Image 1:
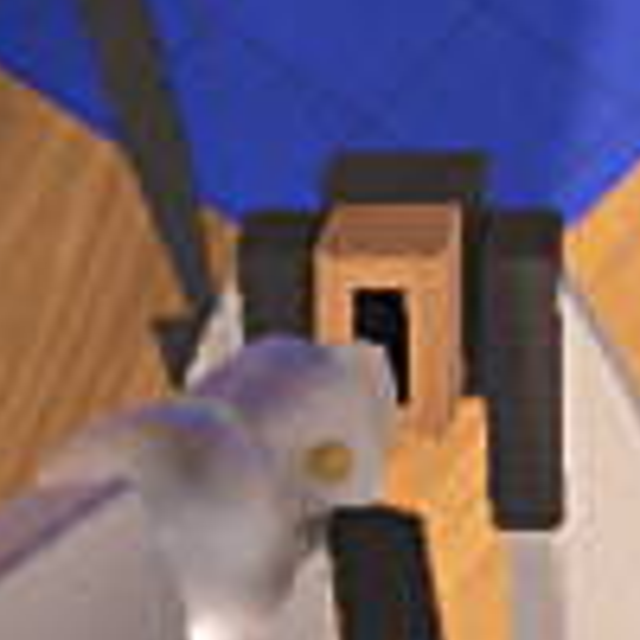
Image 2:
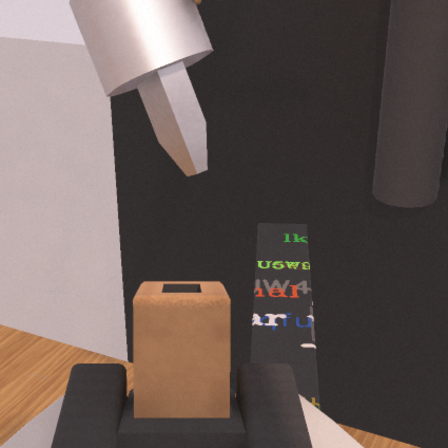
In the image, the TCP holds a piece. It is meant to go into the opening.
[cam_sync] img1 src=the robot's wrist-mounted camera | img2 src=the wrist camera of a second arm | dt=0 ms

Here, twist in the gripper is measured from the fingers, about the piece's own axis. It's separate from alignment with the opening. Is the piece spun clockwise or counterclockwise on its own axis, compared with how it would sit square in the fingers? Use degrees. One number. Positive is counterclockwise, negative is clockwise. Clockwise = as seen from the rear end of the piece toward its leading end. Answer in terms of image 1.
21
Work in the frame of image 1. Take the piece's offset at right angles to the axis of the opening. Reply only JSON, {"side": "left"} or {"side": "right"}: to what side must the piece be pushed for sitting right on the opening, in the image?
{"side": "left"}
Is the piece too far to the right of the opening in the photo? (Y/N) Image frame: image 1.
Y
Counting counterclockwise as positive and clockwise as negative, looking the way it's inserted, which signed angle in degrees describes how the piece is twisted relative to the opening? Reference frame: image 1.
19°
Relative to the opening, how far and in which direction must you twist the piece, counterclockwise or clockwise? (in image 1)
Twist it 19° clockwise.
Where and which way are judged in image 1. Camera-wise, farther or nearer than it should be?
Nearer
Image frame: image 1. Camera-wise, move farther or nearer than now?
Farther
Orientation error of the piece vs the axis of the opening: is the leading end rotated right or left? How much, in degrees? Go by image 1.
19 degrees right
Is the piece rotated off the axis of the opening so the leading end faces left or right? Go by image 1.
right
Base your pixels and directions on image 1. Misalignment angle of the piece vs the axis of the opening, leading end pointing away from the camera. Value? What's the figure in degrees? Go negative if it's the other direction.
-12
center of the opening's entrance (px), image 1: [381, 348]
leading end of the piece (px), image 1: [382, 370]
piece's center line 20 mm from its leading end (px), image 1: [231, 487]
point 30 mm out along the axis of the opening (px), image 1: [322, 503]
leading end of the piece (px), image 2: [197, 173]
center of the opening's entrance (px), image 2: [181, 287]
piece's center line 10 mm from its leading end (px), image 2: [163, 85]
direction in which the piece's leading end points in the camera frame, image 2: [0.37, 0.92, 0.16]
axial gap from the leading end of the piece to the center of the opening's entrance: 1.23 cm
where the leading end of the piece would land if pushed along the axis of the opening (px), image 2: [197, 285]
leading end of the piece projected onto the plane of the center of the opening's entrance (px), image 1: [403, 314]
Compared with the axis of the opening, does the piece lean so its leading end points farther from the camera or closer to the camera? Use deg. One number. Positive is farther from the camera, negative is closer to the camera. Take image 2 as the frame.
4
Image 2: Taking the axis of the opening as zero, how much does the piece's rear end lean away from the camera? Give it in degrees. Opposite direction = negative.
-4
